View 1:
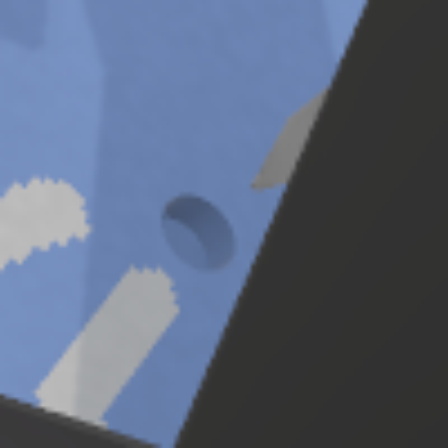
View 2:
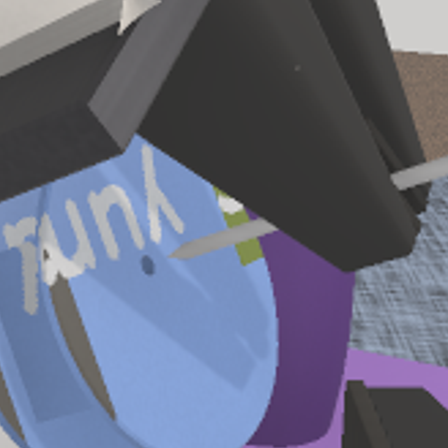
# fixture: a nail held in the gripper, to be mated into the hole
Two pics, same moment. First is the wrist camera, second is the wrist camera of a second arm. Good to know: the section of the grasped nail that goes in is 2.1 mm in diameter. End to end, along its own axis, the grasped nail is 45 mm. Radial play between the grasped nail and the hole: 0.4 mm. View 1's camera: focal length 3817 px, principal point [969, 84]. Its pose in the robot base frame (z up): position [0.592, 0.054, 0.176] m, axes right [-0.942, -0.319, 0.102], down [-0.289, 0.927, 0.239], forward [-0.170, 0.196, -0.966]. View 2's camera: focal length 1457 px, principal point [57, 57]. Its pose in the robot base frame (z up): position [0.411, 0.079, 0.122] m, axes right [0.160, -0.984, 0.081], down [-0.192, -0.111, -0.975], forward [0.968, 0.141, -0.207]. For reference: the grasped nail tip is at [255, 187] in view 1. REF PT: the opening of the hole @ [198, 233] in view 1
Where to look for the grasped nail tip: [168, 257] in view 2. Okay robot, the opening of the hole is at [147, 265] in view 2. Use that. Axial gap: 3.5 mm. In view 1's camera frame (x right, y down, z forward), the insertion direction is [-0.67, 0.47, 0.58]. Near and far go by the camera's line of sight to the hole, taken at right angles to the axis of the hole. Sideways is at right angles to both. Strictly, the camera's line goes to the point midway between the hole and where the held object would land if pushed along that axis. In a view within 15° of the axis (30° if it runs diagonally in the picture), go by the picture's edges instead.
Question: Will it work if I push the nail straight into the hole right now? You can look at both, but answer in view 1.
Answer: Yes. It's lined up and straight, so push it straight in.
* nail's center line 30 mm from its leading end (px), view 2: [364, 192]
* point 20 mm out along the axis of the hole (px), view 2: [271, 224]
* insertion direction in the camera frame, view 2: [-0.72, 0.34, 0.60]
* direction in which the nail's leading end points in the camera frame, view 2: [-0.72, 0.34, 0.60]
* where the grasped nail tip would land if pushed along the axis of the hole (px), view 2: [147, 264]
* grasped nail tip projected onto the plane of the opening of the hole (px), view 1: [194, 235]
